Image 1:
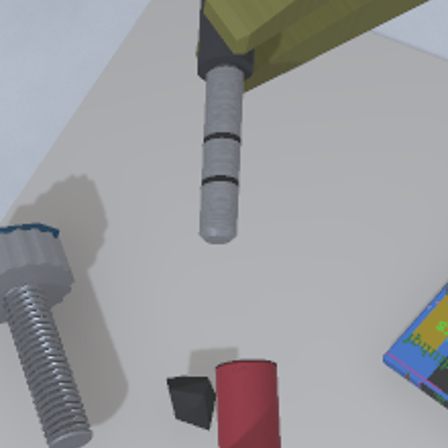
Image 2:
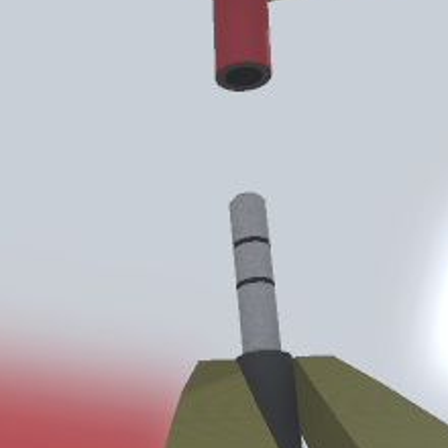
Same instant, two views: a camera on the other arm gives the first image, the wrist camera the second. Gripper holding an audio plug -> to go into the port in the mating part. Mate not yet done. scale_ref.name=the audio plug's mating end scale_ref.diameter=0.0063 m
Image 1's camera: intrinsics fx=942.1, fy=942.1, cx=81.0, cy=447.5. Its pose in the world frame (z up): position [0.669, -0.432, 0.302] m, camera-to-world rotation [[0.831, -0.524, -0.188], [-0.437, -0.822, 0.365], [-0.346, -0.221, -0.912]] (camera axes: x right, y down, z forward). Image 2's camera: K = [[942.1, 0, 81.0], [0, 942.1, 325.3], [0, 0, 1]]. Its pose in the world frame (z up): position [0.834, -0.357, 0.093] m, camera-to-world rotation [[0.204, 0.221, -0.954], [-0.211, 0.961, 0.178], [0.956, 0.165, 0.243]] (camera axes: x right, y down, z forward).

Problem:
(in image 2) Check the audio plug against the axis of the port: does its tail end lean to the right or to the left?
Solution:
right
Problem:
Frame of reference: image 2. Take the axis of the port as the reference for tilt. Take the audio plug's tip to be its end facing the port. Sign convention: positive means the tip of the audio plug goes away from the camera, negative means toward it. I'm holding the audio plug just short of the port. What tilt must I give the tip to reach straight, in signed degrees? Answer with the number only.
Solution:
-4
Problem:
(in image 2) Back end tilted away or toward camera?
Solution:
toward
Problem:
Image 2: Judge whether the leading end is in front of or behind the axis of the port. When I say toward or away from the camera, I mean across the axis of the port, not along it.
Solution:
behind
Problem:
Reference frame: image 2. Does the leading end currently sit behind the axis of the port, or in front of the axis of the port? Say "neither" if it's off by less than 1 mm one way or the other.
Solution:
behind
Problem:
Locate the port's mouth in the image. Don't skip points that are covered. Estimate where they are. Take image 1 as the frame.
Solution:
(245, 366)
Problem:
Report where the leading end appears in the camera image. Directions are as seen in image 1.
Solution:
(217, 240)
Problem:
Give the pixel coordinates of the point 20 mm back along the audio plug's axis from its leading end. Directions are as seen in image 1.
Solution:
(222, 126)
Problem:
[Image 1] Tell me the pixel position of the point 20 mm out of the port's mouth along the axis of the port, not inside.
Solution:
(240, 250)
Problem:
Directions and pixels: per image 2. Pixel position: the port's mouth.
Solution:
(243, 76)
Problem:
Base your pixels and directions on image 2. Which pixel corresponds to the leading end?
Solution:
(246, 198)
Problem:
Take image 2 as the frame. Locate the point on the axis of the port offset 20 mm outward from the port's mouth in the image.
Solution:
(248, 179)
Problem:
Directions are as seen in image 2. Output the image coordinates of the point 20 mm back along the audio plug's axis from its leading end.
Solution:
(257, 303)
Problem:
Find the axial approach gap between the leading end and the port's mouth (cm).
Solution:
2.19
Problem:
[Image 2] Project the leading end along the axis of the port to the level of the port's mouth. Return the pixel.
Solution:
(241, 87)
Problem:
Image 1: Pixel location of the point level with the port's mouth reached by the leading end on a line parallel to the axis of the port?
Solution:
(223, 367)
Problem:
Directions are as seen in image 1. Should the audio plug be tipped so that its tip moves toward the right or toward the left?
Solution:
Its tip should move toward the right.
